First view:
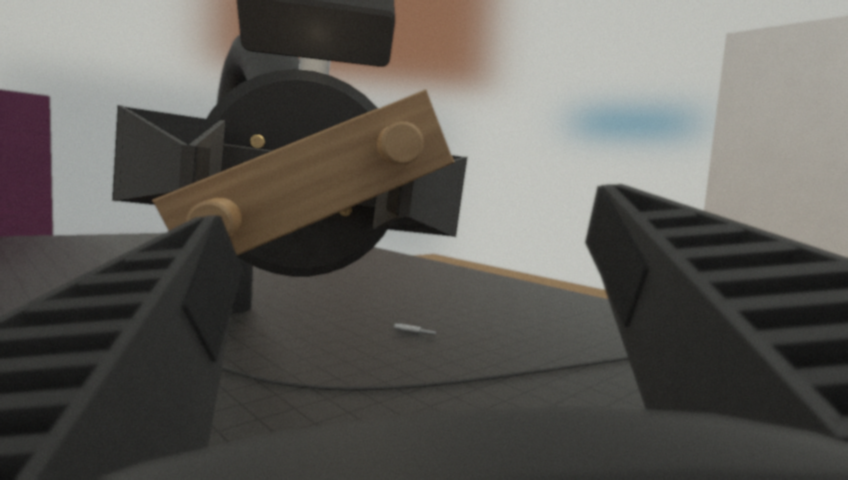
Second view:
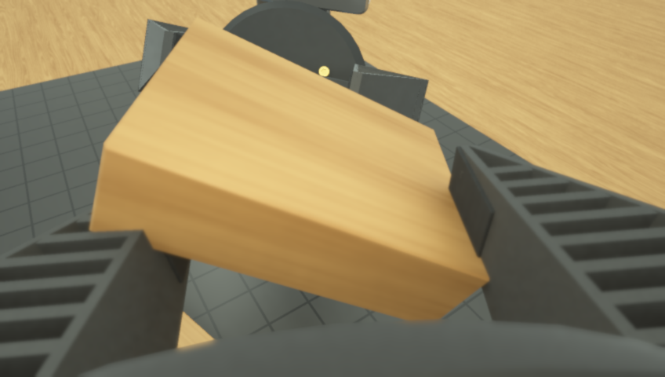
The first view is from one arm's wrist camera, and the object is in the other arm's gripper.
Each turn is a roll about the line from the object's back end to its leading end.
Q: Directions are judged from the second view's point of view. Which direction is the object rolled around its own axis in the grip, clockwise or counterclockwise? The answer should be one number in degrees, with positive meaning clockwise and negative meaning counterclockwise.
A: 30
